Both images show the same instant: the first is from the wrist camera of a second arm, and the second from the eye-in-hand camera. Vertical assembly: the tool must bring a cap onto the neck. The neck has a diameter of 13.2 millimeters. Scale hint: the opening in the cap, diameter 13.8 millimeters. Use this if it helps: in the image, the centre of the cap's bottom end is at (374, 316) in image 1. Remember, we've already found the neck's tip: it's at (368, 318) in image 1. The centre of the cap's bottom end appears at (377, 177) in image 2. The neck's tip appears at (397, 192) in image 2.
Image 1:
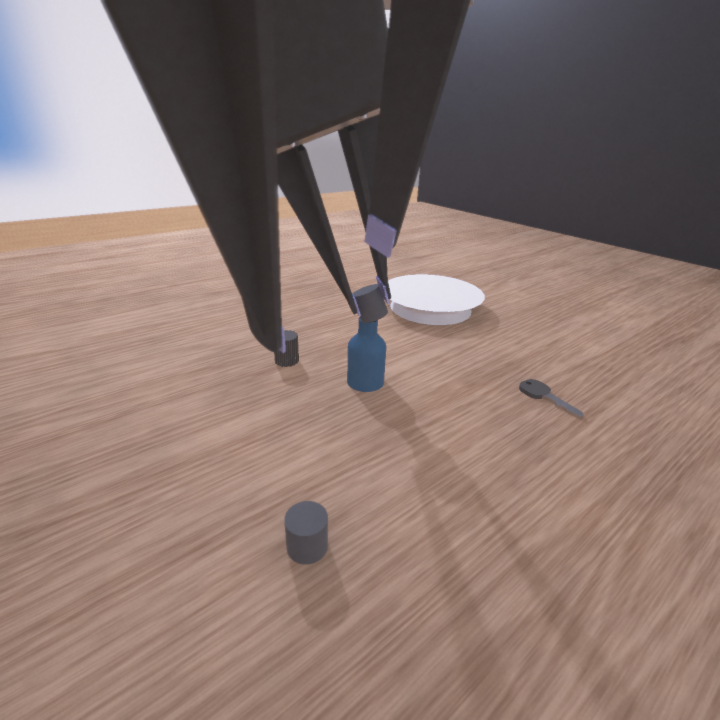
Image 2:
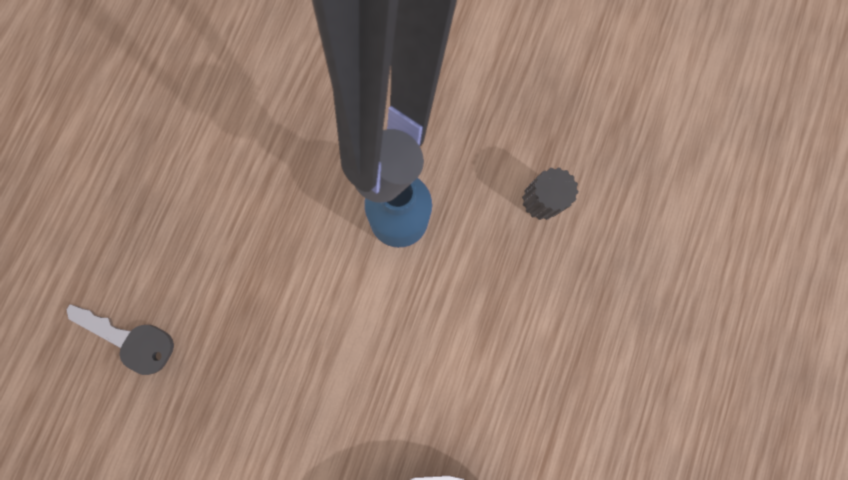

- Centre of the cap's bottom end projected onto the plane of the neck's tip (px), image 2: (377, 180)
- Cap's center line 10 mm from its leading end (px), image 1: (369, 302)
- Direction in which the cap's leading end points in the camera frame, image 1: [0.35, 0.86, 0.38]
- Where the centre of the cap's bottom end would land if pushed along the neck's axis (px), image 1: (374, 323)
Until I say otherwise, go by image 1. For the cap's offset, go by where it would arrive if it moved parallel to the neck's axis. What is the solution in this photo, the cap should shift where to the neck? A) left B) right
A
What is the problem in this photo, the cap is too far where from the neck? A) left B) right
B
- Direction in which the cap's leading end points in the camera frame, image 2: [-0.41, 0.24, 0.88]
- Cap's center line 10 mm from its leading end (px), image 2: (387, 166)
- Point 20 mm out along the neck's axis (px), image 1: (369, 290)
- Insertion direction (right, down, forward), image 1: [-0.03, 0.87, 0.49]
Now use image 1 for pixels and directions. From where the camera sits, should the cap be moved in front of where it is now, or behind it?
behind
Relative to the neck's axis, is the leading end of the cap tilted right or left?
Right
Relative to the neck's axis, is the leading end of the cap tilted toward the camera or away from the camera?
Toward
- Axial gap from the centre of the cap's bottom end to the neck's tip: 4.7 mm
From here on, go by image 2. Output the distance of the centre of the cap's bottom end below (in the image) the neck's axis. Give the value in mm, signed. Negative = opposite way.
-4.0
